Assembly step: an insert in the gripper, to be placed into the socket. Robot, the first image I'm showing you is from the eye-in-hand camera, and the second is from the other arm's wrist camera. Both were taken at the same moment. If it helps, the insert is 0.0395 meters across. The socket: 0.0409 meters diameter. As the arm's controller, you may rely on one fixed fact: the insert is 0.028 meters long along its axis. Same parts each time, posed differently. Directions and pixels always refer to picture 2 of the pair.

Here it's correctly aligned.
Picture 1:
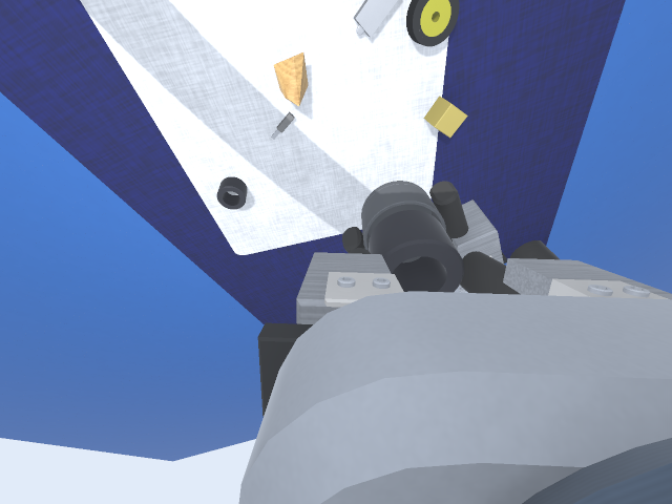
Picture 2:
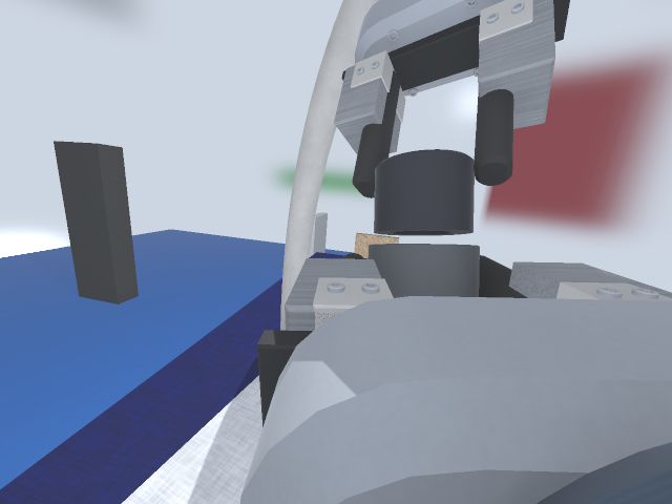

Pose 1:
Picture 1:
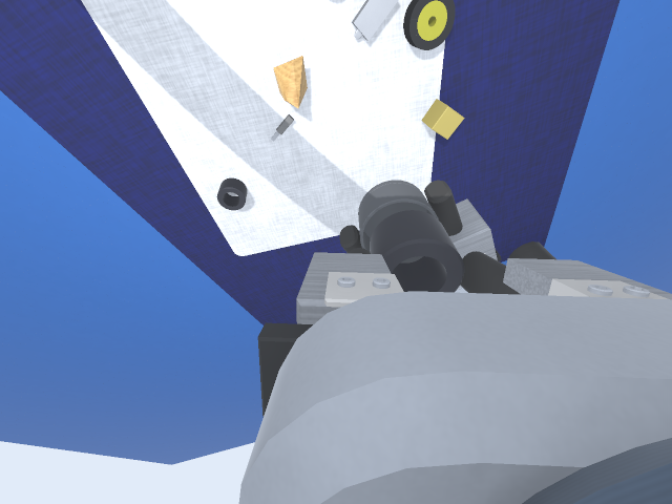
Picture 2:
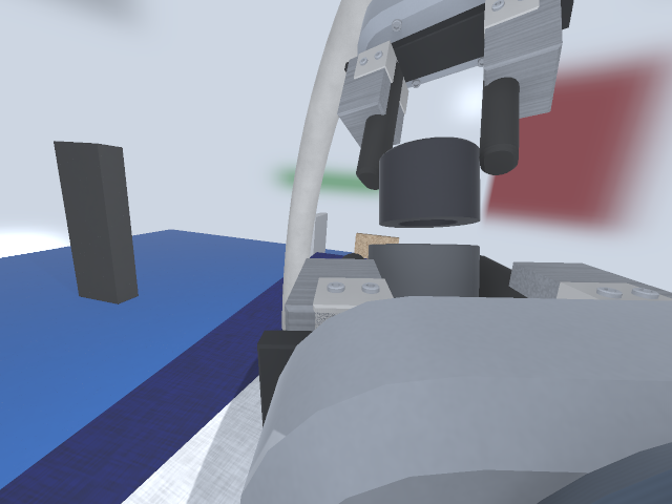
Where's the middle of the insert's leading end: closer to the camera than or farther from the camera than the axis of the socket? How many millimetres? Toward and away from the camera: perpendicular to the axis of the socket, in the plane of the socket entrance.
closer, 0.1 mm
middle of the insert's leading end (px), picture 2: (426, 223)
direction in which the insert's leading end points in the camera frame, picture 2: [0.00, 1.00, -0.01]

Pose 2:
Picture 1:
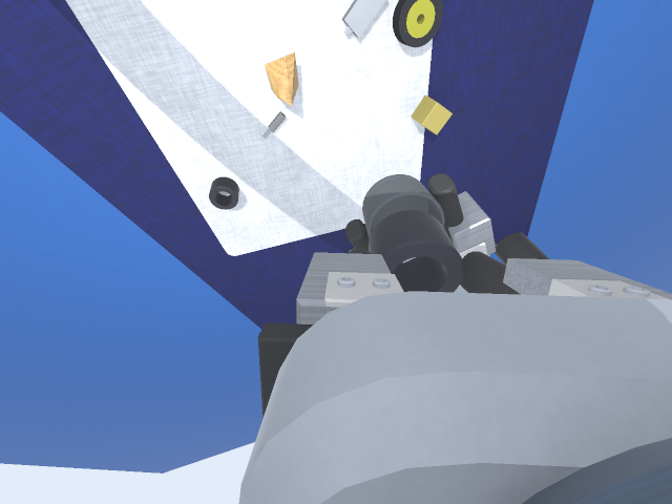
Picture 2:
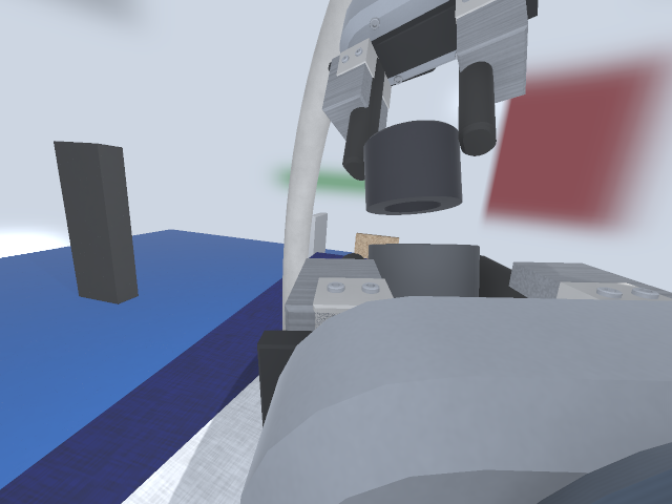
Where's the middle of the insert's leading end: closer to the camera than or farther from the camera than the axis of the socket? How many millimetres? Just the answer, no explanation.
farther, 0.9 mm
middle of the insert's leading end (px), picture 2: (412, 207)
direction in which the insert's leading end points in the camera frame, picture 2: [0.03, 1.00, -0.03]

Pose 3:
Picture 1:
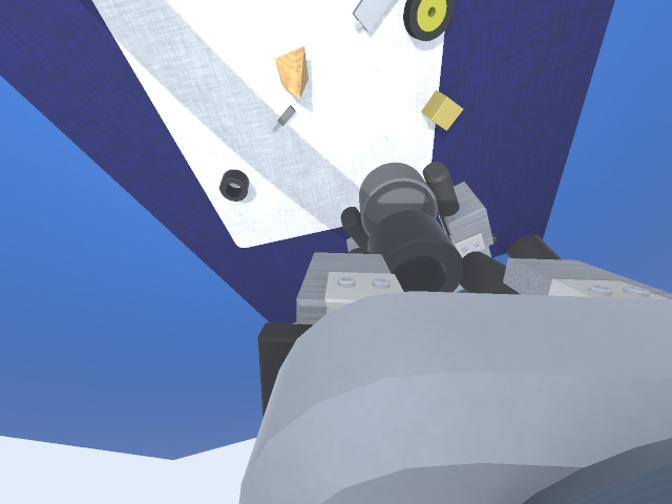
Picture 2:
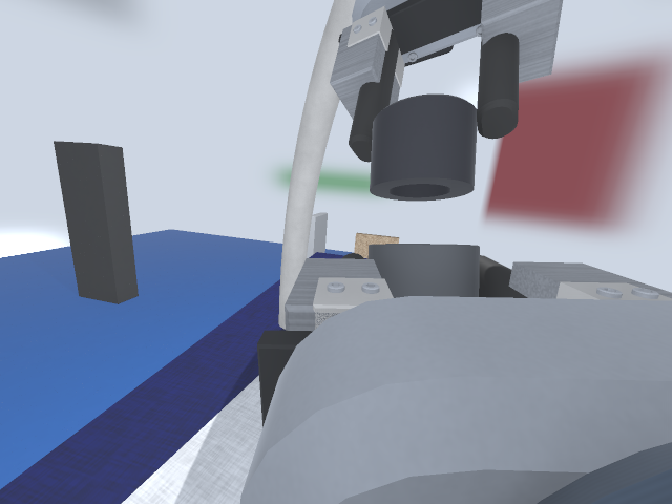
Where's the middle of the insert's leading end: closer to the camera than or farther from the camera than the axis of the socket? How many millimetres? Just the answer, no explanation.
closer, 6.2 mm
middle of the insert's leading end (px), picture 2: (418, 191)
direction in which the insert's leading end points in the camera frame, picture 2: [-0.05, 1.00, 0.00]

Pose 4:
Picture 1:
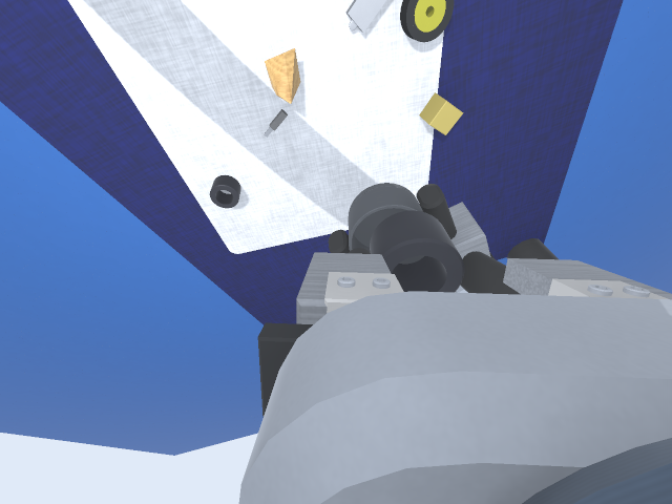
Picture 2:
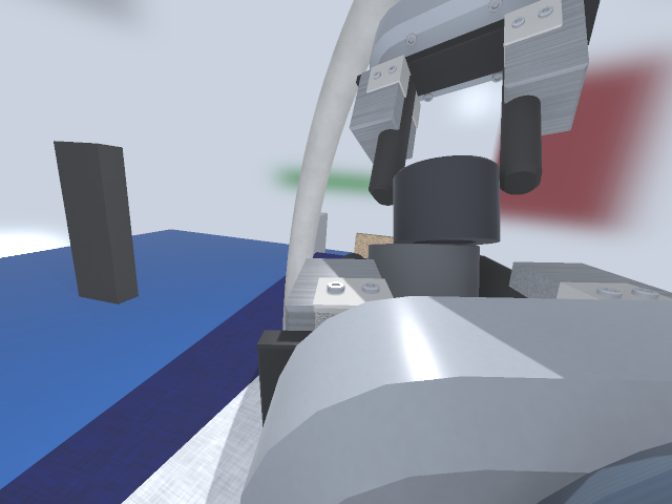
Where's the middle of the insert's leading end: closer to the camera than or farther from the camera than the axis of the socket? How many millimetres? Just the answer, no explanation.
closer, 2.2 mm
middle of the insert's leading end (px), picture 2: (443, 242)
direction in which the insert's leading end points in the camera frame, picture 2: [-0.02, 1.00, -0.05]
